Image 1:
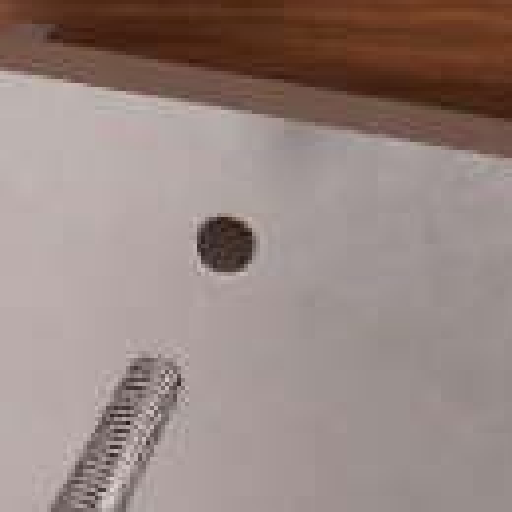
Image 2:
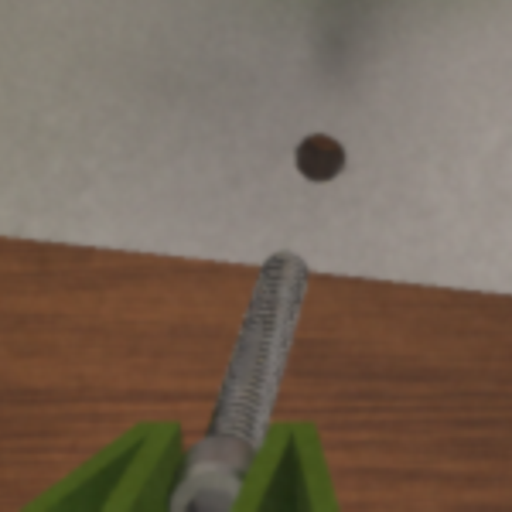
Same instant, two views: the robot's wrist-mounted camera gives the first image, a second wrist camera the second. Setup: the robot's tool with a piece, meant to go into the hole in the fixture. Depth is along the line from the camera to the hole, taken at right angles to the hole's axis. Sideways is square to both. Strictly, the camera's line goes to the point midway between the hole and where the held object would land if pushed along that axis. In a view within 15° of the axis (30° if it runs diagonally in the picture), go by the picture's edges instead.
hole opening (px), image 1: (224, 247)
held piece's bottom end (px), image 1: (156, 378)
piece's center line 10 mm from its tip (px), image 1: (114, 459)
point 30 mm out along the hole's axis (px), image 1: (111, 464)
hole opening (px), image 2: (319, 160)
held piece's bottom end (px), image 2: (285, 272)
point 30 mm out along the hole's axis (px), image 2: (263, 345)
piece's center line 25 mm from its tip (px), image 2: (225, 468)
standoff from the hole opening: 20 mm
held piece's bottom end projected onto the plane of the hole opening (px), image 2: (319, 160)
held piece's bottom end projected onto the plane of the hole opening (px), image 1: (224, 246)
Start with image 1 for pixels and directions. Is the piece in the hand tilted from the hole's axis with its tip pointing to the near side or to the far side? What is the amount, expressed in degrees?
0°
